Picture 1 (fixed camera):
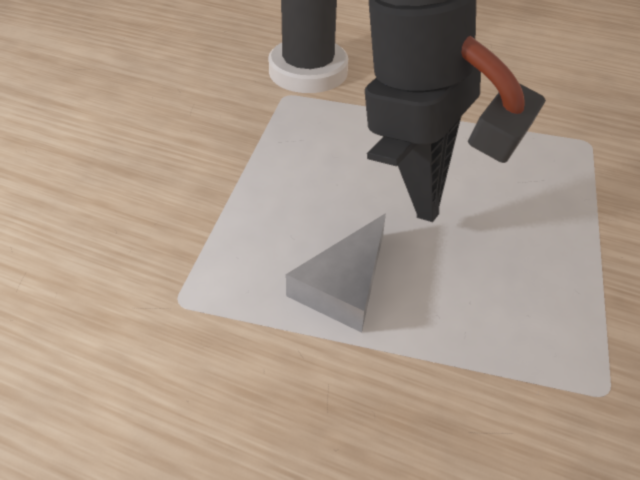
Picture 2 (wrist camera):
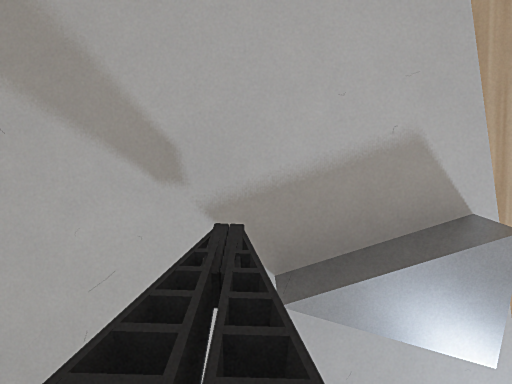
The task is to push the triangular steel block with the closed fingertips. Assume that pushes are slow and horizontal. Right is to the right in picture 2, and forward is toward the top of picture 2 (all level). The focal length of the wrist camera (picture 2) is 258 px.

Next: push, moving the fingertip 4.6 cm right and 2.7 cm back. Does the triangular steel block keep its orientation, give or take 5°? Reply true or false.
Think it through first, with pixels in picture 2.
The push goes from [229, 238] to [331, 293].
In picture 2, it goes mostly right.
The center of mass is at [414, 288]. Projected to the push's height, it's at [423, 296].
The push's line passes below the center of mass.
Pushing right, below the center of mass, turns it counterclockwise.
Answer: false

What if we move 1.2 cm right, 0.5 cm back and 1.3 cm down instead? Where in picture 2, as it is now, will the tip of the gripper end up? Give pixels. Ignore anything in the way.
[255, 238]

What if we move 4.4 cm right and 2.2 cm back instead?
[325, 284]

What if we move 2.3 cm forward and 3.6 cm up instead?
[215, 210]

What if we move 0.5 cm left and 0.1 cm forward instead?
[218, 237]

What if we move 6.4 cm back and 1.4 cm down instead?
[234, 340]

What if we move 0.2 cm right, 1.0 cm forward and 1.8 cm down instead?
[236, 206]
